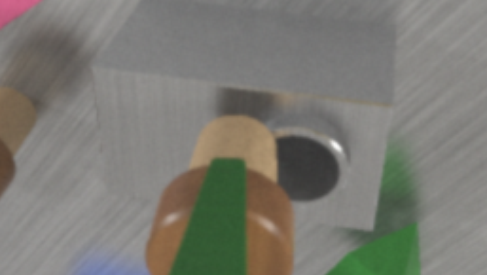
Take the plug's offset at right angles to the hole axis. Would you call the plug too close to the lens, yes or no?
Yes
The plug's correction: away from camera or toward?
Away from the camera.
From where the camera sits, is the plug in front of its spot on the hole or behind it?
in front
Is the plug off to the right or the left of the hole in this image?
The left
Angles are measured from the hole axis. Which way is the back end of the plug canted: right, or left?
It's canted right.
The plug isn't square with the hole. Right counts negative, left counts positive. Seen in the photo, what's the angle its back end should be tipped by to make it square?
6°
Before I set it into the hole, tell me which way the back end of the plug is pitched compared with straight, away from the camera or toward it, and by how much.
Toward the camera by 4°
